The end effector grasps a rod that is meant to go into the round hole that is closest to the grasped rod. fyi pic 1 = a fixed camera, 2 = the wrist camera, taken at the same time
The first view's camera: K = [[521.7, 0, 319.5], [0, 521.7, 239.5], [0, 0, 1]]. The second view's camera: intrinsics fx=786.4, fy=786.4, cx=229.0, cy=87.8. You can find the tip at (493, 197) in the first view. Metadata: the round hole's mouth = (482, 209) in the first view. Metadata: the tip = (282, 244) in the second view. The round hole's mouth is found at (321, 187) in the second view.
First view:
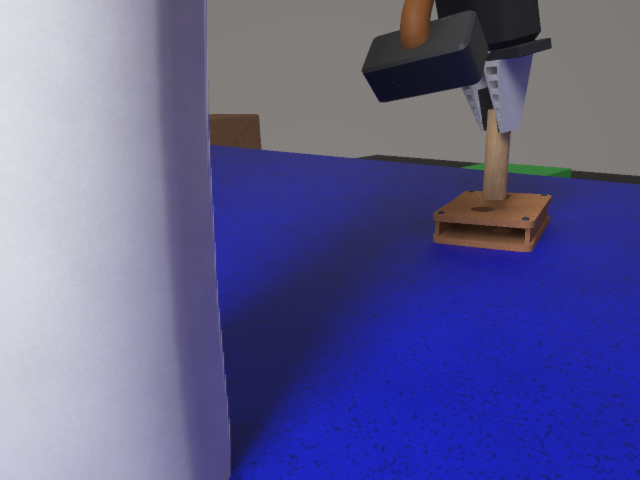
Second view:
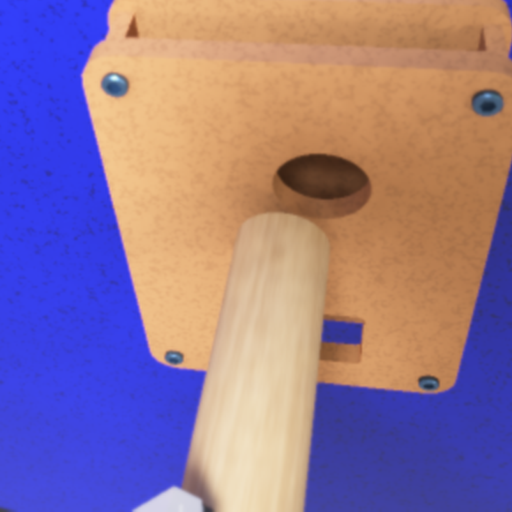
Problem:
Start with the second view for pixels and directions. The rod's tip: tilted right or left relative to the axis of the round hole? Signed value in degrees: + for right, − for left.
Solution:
2
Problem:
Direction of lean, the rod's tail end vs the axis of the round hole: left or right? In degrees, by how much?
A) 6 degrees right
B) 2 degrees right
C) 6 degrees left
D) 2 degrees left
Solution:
D
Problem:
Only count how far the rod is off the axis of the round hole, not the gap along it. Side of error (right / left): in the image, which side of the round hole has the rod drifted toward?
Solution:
Left
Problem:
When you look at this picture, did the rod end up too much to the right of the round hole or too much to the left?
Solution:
left
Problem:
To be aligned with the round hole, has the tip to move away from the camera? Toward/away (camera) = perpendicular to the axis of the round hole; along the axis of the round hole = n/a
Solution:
No
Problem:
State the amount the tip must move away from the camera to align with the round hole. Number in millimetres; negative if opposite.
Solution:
-6.5
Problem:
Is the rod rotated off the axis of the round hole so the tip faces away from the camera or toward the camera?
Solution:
Away
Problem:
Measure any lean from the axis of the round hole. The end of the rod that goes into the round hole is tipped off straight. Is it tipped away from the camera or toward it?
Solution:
away
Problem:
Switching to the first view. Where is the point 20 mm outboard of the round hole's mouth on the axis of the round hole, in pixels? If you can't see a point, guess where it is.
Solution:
(484, 181)
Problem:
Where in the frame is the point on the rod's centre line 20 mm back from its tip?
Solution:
(495, 169)
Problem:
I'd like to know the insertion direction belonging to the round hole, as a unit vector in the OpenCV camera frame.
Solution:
[0.05, 0.96, 0.27]
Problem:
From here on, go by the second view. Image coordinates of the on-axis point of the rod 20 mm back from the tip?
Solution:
(265, 350)
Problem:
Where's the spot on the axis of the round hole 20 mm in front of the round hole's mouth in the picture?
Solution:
(313, 288)
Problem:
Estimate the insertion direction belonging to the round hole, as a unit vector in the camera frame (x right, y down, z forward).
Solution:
[0.14, -0.67, 0.73]
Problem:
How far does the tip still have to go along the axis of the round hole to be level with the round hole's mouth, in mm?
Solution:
7.7 mm
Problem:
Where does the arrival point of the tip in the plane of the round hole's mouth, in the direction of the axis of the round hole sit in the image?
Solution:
(286, 208)
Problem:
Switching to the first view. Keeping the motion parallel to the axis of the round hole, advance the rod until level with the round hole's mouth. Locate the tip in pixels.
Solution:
(493, 208)
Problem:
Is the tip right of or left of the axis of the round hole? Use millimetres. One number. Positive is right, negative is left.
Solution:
7.1
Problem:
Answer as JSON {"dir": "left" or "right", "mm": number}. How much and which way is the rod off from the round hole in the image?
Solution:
{"dir": "right", "mm": 7.1}
